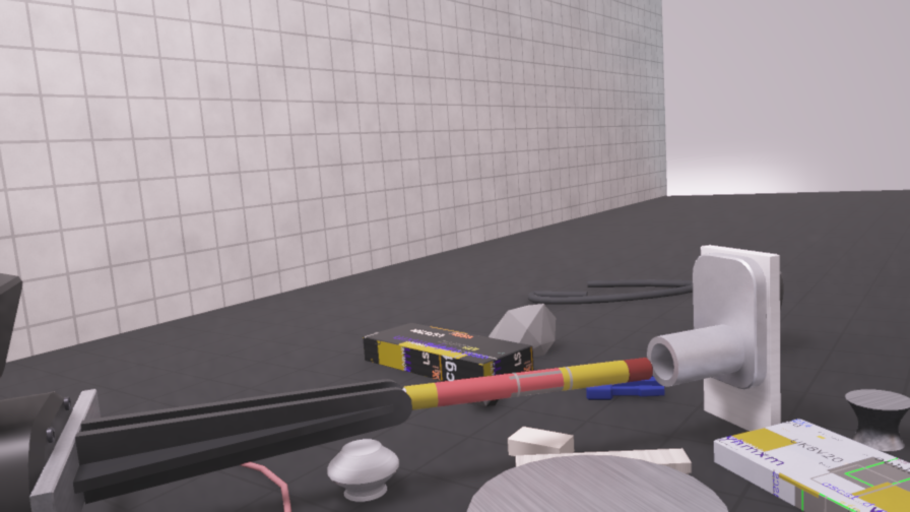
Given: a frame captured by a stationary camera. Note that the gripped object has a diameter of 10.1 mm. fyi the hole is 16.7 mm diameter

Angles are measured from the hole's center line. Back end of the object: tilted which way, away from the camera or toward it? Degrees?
Away from the camera, 5°
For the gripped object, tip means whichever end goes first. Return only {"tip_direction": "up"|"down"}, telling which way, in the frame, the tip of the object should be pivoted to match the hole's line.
{"tip_direction": "up"}
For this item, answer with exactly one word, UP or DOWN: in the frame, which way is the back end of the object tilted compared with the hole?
UP
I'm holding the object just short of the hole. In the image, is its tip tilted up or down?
Down
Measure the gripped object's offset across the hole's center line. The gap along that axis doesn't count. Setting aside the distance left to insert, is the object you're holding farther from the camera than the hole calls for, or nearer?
Farther
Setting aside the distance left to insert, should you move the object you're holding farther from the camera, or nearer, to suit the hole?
Nearer
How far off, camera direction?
6.6 mm too far from the camera.
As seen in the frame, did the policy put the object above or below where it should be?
Below
